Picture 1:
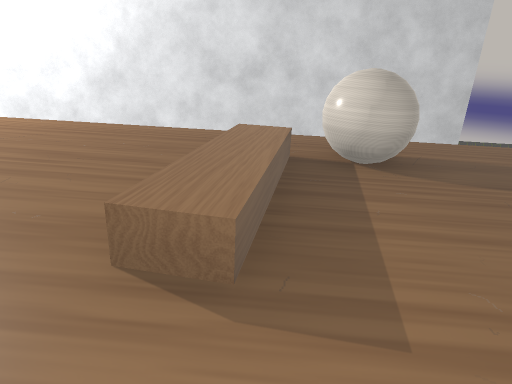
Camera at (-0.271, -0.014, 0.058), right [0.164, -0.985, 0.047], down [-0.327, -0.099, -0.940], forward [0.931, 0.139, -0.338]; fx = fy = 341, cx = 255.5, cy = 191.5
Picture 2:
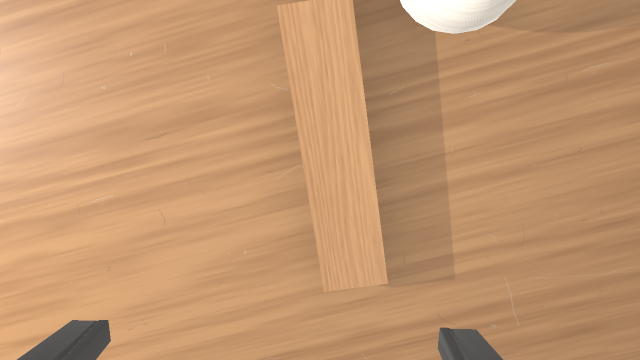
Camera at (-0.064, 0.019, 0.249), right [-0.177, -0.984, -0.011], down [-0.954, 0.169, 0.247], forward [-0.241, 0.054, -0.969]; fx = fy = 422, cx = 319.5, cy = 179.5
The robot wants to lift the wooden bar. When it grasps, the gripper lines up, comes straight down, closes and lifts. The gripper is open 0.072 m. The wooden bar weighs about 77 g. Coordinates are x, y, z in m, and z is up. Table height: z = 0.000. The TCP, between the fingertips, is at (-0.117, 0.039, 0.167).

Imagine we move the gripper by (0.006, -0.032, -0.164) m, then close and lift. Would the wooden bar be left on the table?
No.

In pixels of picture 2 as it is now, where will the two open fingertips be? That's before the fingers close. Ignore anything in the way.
(296, 147) and (419, 150)

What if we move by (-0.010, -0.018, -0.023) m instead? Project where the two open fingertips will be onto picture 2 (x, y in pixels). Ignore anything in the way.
(224, 303) and (486, 309)

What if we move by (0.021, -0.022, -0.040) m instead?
(225, 177) and (469, 182)
